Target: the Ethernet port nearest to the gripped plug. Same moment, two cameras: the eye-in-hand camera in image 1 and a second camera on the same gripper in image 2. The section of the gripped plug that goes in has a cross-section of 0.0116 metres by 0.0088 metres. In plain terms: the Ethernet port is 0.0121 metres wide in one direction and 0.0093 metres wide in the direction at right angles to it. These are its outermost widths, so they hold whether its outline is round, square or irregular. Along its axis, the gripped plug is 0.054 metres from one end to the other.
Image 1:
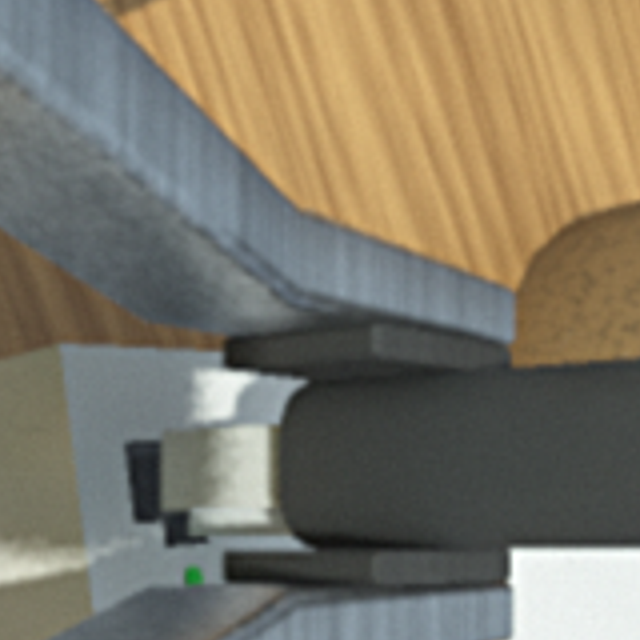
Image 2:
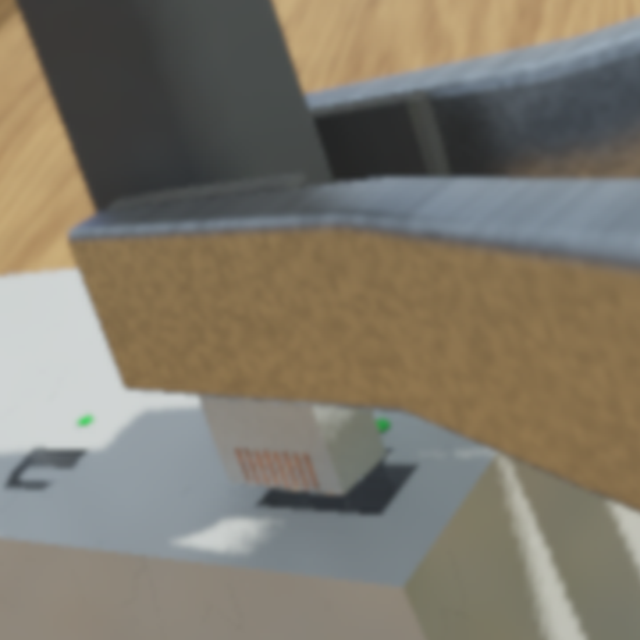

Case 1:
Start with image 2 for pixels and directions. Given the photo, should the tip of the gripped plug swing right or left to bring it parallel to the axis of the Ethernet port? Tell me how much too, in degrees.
4.0° right
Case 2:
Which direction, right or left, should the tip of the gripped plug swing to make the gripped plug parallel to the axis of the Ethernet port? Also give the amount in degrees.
4.0° right
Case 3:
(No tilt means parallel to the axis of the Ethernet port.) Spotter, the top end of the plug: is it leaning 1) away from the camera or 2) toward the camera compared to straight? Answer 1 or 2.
1
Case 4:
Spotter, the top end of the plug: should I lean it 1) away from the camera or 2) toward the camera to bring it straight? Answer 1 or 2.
2
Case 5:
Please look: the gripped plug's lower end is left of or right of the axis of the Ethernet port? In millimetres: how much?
1.6 mm left
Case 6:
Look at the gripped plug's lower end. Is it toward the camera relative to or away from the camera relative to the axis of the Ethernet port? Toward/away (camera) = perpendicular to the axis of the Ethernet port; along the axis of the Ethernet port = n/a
Away
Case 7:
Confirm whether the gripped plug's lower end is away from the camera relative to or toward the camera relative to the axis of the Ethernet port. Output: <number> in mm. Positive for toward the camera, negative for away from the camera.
-0.9
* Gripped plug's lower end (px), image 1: (208, 472)
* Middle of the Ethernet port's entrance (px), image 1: (179, 480)
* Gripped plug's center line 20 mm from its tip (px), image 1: (393, 466)
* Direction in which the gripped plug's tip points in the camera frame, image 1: [-0.82, 0.01, 0.57]
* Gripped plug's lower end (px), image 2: (306, 471)
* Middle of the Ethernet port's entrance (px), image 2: (334, 486)
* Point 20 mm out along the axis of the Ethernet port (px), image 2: (249, 293)
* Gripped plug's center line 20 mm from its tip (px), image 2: (234, 266)
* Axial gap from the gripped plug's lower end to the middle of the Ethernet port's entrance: 1.8 mm
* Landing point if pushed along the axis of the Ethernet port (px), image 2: (313, 487)
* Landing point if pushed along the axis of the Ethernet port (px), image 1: (193, 475)
